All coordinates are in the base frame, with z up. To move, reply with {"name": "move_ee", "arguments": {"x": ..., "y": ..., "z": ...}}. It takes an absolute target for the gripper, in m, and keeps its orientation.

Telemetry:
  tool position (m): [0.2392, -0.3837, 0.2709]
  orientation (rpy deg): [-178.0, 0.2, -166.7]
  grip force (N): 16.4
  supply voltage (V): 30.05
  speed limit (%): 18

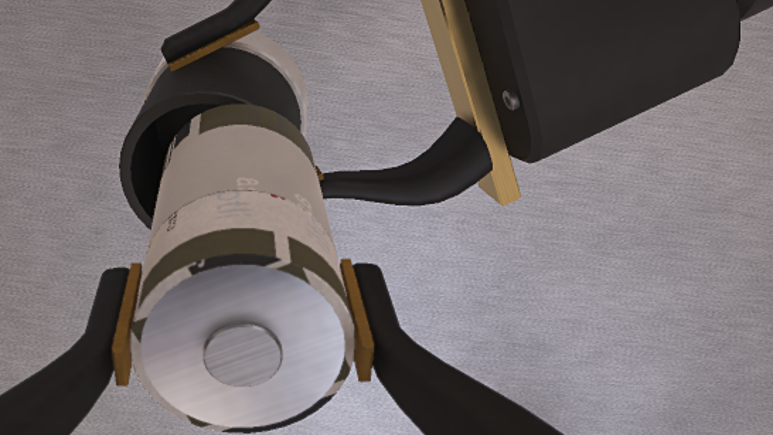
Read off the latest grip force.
16.4 N

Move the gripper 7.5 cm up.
{"name": "move_ee", "arguments": {"x": 0.2392, "y": -0.3837, "z": 0.3459}}
